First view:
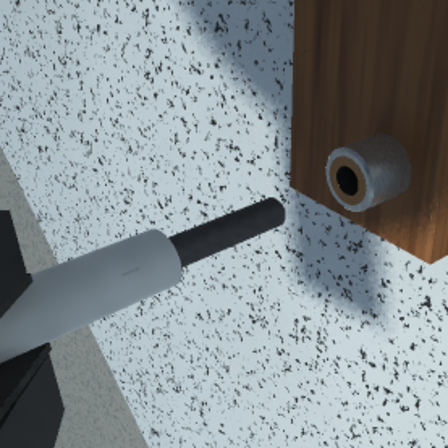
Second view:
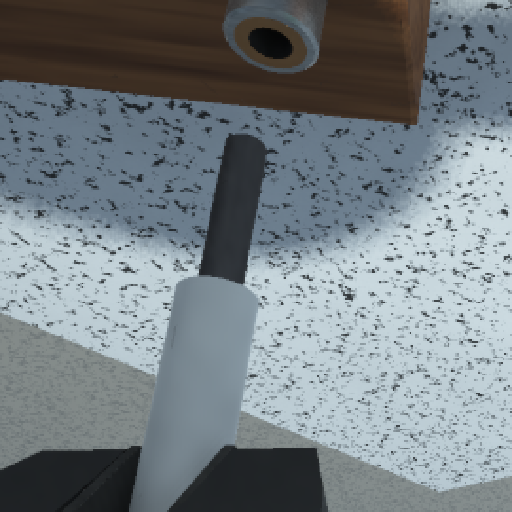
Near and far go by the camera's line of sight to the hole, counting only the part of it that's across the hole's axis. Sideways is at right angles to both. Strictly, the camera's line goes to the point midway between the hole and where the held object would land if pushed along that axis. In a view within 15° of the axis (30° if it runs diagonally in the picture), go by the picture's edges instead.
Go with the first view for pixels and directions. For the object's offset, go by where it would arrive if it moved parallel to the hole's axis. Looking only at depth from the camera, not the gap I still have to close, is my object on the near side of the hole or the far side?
It's on the near side.
